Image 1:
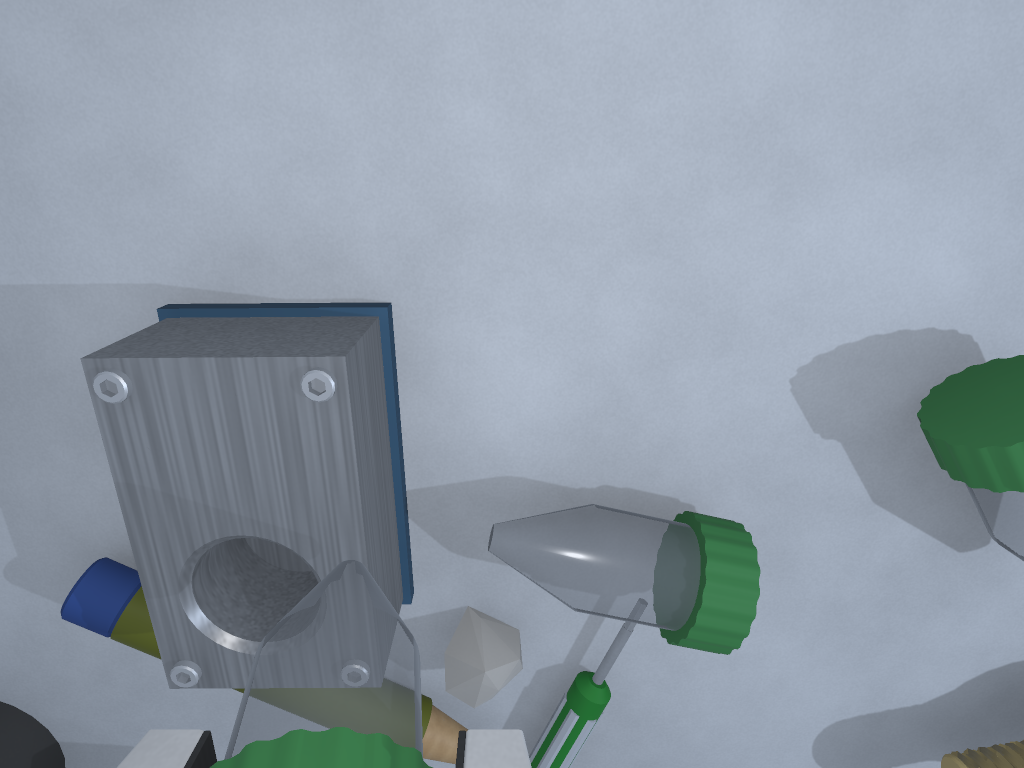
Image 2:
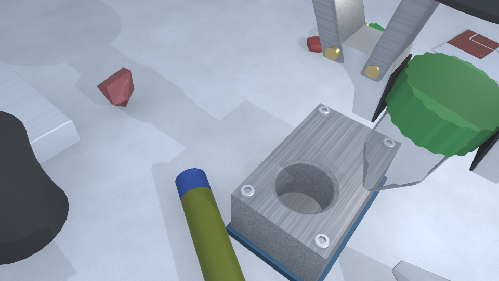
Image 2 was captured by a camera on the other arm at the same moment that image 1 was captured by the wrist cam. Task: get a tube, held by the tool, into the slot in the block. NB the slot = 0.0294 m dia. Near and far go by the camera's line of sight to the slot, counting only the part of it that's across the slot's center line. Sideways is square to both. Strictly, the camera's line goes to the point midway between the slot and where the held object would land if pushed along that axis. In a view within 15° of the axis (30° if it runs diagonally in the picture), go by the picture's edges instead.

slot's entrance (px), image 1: (253, 597)
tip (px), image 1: (350, 573)
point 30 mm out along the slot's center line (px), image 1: (186, 711)
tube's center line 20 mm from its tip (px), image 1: (341, 647)
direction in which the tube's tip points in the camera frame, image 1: [-0.16, -0.36, 0.92]
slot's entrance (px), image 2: (305, 184)
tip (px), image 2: (369, 185)
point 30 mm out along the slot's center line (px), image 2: (316, 143)
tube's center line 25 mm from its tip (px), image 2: (396, 155)
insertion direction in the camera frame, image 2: [-0.04, 0.67, 0.74]
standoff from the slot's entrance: 8.3 mm
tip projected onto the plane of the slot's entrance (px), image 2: (364, 195)
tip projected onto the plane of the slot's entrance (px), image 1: (359, 549)
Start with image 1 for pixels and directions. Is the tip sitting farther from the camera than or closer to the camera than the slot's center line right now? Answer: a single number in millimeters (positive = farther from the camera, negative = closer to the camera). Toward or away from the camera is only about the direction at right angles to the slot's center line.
-23.5
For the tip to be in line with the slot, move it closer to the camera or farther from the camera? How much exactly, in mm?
23.5 mm farther
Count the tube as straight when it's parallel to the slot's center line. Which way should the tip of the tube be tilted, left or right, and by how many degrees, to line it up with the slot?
Right, 9 degrees
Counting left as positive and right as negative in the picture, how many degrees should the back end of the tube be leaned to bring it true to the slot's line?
9°
